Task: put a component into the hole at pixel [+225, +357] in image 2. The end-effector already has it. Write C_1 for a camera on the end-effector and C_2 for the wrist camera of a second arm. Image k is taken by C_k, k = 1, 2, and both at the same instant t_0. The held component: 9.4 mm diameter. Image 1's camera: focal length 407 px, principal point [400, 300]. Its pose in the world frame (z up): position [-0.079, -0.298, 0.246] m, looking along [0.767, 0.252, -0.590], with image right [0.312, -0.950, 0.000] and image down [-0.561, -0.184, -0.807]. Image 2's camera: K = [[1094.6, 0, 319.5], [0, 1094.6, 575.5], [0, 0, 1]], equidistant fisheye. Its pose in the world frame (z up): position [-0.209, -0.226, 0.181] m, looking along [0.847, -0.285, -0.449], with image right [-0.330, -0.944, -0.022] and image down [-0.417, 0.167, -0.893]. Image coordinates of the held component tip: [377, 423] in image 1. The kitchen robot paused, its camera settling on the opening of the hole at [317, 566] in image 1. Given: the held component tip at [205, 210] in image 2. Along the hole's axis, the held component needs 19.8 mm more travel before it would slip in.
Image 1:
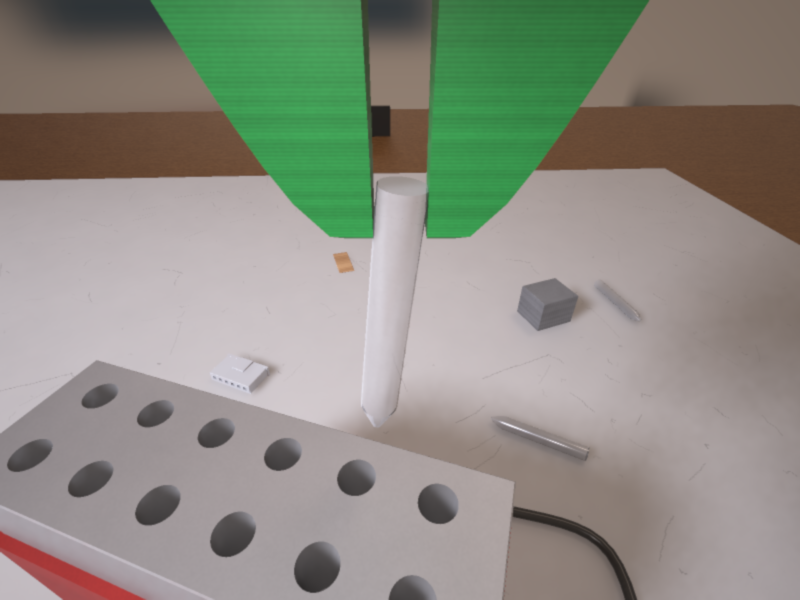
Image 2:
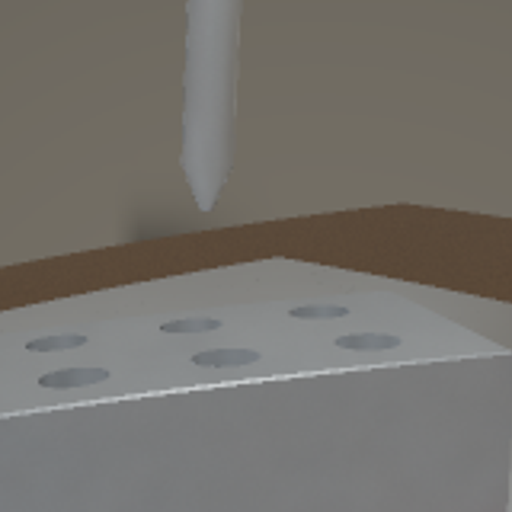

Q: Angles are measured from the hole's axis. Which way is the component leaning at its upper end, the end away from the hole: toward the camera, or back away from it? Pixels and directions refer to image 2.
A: Back away from it
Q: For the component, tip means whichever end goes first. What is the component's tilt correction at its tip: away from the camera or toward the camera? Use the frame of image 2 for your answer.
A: The tip needs 3.7° away from the camera.
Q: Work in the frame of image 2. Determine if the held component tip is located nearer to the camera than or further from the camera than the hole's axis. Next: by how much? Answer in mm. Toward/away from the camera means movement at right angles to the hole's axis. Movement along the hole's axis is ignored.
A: further, 30 mm
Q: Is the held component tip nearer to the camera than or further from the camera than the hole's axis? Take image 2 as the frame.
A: further
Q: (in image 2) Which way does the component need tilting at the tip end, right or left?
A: Right
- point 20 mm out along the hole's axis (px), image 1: [306, 526]
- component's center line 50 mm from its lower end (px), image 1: [394, 261]
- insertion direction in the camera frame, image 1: [0.00, 0.81, 0.59]
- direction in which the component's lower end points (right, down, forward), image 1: [-0.10, 0.81, 0.58]
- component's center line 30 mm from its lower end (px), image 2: [212, 45]
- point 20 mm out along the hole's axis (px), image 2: [219, 232]
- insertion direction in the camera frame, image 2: [0.02, 0.89, 0.45]
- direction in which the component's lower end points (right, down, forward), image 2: [-0.05, 0.92, 0.38]
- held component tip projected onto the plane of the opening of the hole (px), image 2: [211, 316]
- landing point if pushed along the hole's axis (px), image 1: [379, 466]
